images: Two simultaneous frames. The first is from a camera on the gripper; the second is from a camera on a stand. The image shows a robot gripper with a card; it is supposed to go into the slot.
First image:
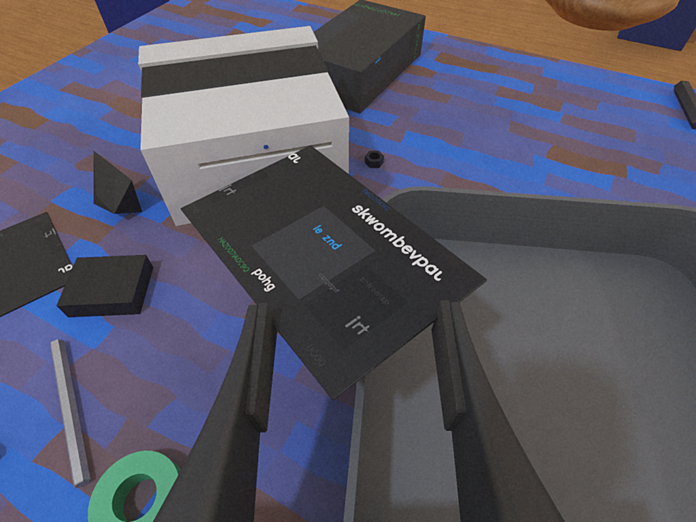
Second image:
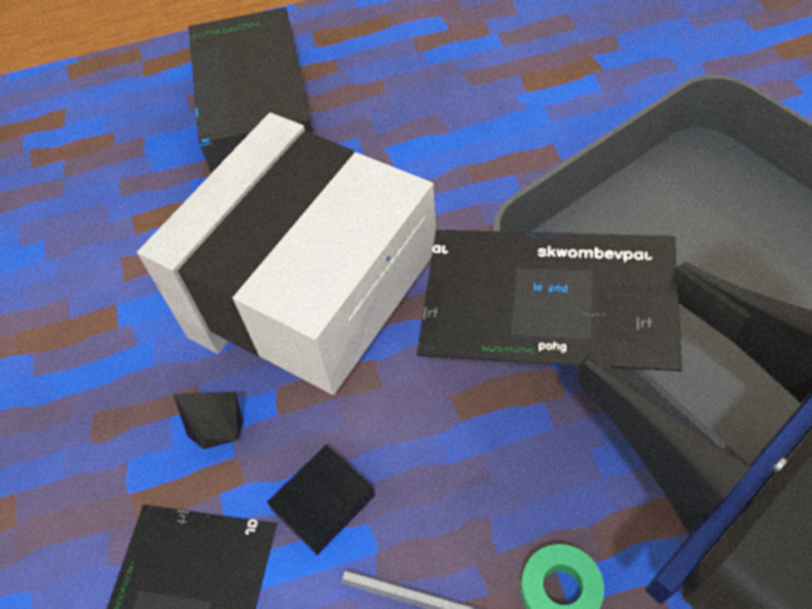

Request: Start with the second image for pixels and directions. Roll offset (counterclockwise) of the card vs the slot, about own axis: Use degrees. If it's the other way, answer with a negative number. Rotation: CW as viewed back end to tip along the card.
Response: +2

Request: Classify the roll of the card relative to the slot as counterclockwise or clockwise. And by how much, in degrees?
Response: 2° counterclockwise

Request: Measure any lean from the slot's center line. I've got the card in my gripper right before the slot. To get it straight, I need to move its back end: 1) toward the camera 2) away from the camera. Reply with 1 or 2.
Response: 1

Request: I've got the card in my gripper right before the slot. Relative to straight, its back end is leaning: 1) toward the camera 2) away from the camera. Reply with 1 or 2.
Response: 2

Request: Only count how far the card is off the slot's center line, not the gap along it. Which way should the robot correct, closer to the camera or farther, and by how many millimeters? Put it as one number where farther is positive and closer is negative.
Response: +12.4 mm

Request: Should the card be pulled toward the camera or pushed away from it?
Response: pushed

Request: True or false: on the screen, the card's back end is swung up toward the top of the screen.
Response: True

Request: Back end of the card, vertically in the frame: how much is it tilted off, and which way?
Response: 21°, up

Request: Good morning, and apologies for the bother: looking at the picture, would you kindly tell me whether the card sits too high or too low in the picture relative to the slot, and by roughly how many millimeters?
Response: Too low, by 2.6 mm
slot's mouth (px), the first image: [267, 154]
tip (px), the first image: [249, 175]
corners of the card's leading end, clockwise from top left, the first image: [183, 206], [307, 146], [307, 148], [184, 208]
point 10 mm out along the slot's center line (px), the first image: [271, 170]
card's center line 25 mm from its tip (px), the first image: [287, 211]
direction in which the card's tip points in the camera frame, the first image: [-0.62, -0.58, 0.53]
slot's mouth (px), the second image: [388, 264]
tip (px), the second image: [426, 289]
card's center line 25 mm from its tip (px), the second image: [496, 292]
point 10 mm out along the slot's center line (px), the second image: [411, 274]
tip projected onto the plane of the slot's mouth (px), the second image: [374, 265]
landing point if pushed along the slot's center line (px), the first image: [242, 139]

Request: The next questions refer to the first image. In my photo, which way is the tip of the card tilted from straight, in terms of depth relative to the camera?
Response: Away from the camera

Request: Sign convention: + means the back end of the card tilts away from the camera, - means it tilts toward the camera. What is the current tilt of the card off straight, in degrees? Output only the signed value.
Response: -3

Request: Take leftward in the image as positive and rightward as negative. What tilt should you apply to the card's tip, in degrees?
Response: -23°

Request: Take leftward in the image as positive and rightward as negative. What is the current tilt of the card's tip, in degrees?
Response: 23°
